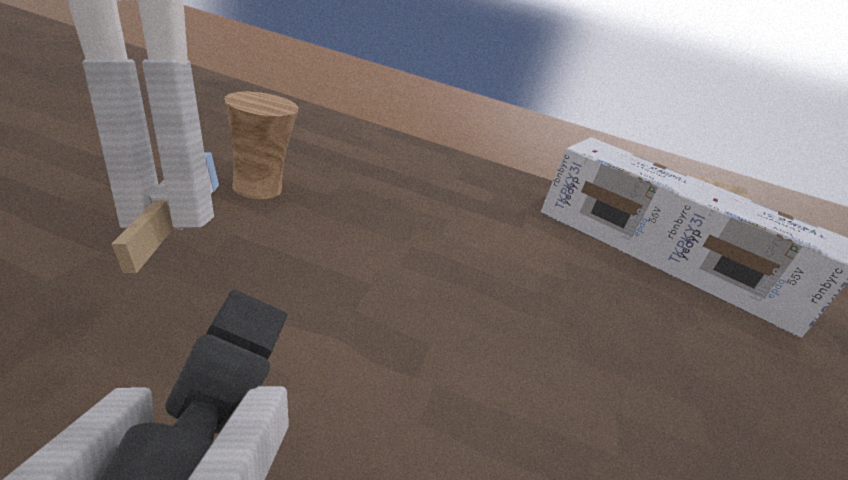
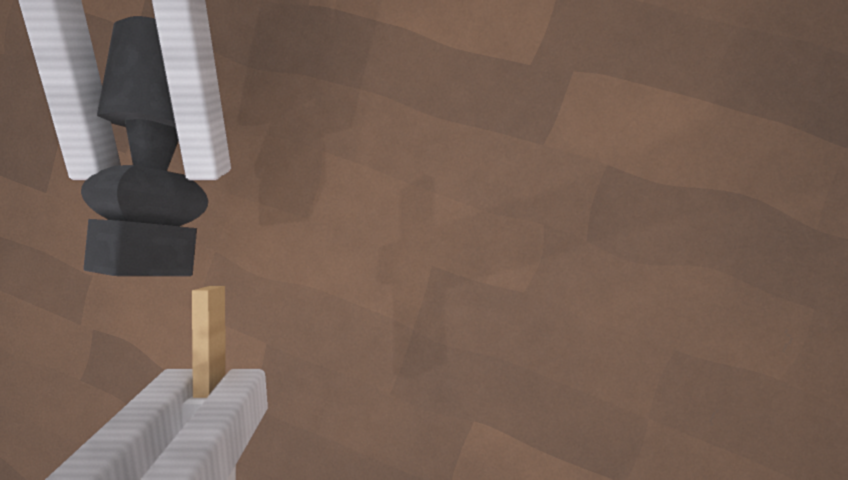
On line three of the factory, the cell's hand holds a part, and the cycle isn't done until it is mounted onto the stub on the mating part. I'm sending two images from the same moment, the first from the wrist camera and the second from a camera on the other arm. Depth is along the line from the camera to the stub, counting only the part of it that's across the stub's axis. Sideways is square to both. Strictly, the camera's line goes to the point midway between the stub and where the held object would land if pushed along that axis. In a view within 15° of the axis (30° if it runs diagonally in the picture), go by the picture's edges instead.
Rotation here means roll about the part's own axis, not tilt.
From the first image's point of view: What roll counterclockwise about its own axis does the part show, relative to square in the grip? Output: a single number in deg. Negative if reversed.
-31

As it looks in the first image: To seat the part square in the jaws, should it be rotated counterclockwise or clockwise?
Counterclockwise
